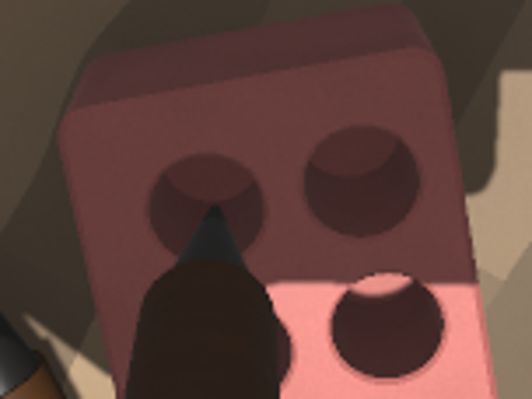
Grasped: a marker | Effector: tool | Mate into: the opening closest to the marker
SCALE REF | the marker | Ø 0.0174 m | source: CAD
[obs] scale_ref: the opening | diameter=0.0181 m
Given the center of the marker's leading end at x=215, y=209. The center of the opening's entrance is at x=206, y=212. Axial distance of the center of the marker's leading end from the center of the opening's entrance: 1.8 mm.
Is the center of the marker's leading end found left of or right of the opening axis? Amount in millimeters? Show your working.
Leading end at x=215, y=209, opening at x=206, y=212
Gap along the axis ≈ 1.8 mm
Pushed straight in, it lands at x=215, y=205
Its miss has a component of 8.3 px right
Scale that way ≈ 6.4 px/mm
Offset = 8.3 / 6.4 = 1.3 mm
Answer: 1.3 mm right
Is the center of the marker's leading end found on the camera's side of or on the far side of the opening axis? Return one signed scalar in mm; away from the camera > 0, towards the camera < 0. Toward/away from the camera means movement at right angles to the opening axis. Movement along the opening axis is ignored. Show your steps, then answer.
Leading end at x=215, y=209, opening at x=206, y=212
Gap along the axis ≈ 1.8 mm
Pushed straight in, it lands at x=215, y=205
Its miss has a component of 7.3 px towards the camera
Scale that way ≈ 6.06 px/mm
Offset = 7.3 / 6.06 = 1.2 mm
Answer: -1.2
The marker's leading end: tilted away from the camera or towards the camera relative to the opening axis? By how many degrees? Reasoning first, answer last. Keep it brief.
Leading end at x=215, y=209
50 mm back along its center line: x=205, y=356
If it were straight, that would be at x=205, y=356
The difference has a component of 0.0 px towards the camera
At about 7.73 px/mm, that's 0.0 / 7.73 = 0.0 mm
Its rear end leans asin(0.0 / 50) = 0° that way
Answer: 0°
